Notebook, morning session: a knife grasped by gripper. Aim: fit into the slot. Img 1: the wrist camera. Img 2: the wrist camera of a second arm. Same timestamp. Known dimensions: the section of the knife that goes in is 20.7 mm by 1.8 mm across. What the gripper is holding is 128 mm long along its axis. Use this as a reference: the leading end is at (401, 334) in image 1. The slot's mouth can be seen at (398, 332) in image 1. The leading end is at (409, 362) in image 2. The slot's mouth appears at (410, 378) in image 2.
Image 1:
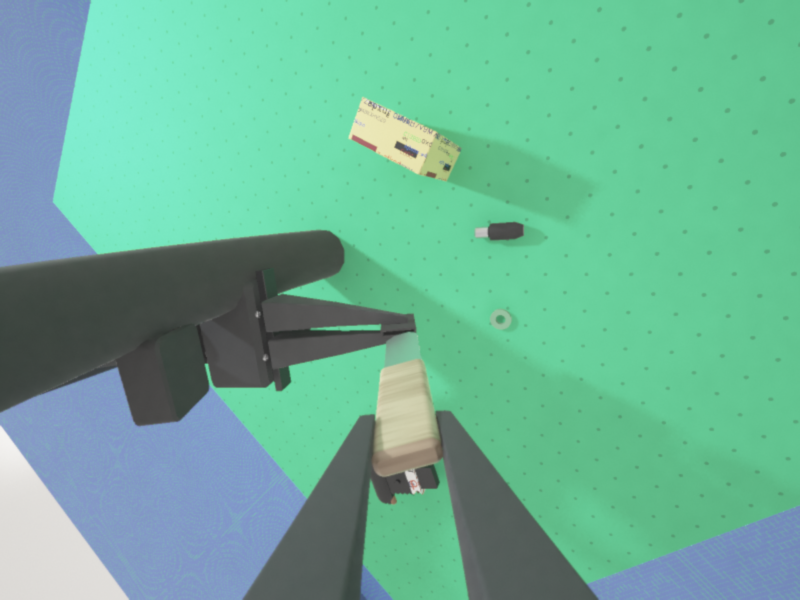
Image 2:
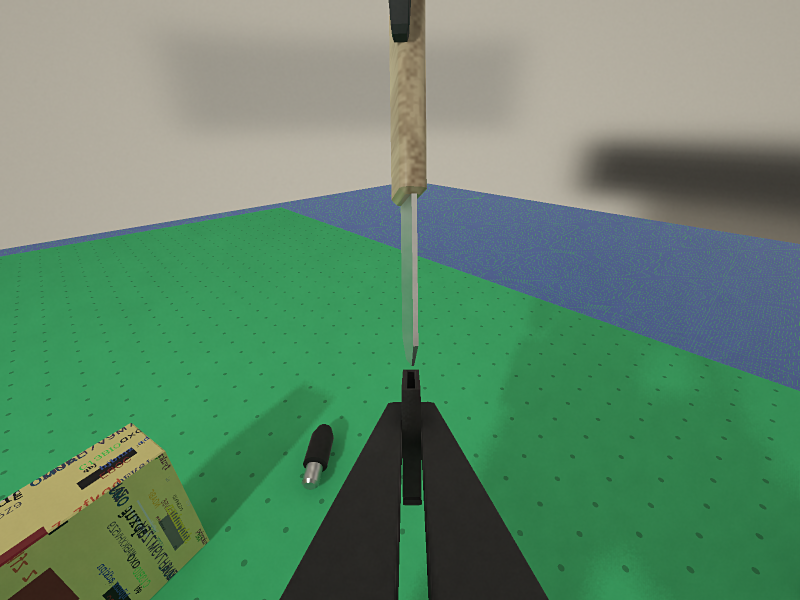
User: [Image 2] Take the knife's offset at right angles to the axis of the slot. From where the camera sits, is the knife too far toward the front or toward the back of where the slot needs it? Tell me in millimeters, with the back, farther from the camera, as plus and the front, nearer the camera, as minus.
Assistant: +2.0 mm

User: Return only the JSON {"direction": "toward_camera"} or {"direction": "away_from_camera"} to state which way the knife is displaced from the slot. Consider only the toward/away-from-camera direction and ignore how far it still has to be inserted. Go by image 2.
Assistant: {"direction": "away_from_camera"}
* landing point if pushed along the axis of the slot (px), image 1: (401, 332)
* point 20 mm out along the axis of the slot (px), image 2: (410, 323)
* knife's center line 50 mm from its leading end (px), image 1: (402, 363)
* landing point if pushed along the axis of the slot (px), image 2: (410, 376)
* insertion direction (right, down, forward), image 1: [-0.03, -0.21, 0.98]

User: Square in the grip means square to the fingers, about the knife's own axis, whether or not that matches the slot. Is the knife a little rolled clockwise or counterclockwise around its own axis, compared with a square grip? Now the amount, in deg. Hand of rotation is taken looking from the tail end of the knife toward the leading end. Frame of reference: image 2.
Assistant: counterclockwise, 13°
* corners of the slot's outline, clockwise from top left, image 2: (407, 370), (414, 370), (415, 388), (406, 388)
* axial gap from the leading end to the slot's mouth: 5.4 mm

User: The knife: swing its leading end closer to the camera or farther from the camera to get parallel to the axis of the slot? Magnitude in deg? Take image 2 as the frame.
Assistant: 0°
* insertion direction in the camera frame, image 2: [0.01, 1.00, 0.06]
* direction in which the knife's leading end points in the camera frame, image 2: [0.01, 1.00, 0.06]
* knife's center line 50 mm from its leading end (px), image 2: (408, 224)

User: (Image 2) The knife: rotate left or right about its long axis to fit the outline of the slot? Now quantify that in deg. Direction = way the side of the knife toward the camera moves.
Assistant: left, 11°
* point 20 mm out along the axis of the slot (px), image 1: (398, 342)
